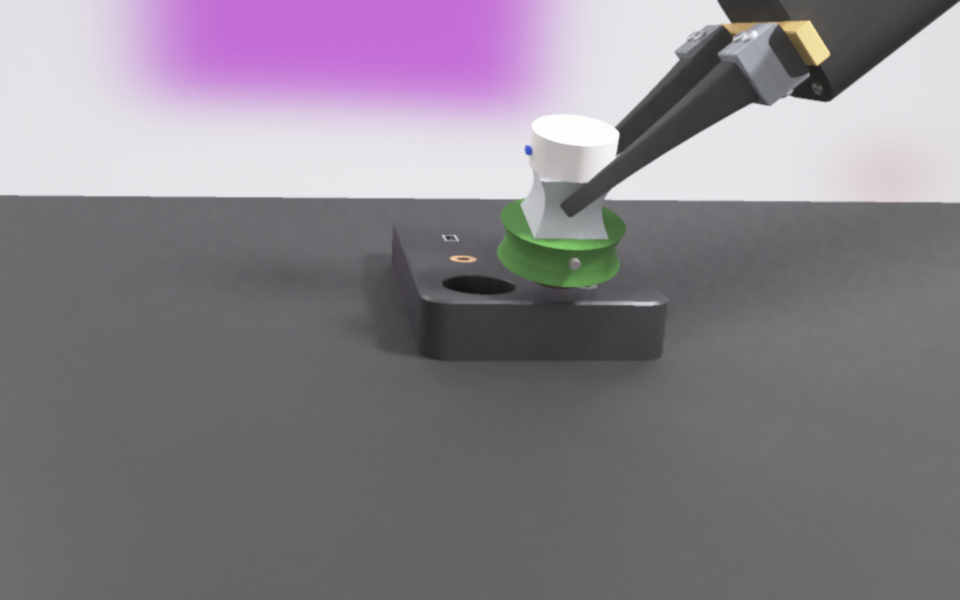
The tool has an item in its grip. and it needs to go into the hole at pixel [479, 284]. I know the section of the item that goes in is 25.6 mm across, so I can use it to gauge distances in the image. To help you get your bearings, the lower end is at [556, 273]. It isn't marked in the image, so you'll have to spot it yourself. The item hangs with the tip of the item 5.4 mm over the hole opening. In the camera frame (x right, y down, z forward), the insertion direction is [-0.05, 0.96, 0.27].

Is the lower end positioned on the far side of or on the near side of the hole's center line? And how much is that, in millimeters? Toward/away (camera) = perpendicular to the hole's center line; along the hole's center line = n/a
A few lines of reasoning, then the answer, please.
Lower end at [556, 273], hole at [479, 284]
Gap along the axis ≈ 5.4 mm
Pushed straight in, it lands at [555, 287]
Its miss has a component of 2.4 px to the far side
Scale that way ≈ 0.64 px/mm
Offset = 2.4 / 0.64 = 3.8 mm
So: Far side, 3.8 mm

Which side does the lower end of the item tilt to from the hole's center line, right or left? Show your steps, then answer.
Lower end at [556, 273]
50 mm back along its center line: [572, 154]
If it were straight, that would be at [566, 145]
The difference has a component of 5.2 px right
At about 2.69 px/mm, that's 5.2 / 2.69 = 1.9 mm
Its rear end leans asin(1.9 / 50) = 2° that way, so its lower end points left
So: Left

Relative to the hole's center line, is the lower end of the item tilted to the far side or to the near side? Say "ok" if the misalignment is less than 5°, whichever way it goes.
Far side

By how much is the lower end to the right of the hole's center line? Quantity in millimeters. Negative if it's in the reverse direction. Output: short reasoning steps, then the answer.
Lower end at [556, 273], hole at [479, 284]
Gap along the axis ≈ 5.4 mm
Pushed straight in, it lands at [555, 287]
Its miss has a component of 75.9 px right
Scale that way ≈ 2.54 px/mm
Offset = 75.9 / 2.54 = 29.9 mm
So: 29.9
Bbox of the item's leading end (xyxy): [525, 259, 586, 288]
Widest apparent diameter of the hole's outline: 74 px
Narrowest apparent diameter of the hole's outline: 19 px
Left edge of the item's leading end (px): [525, 270]
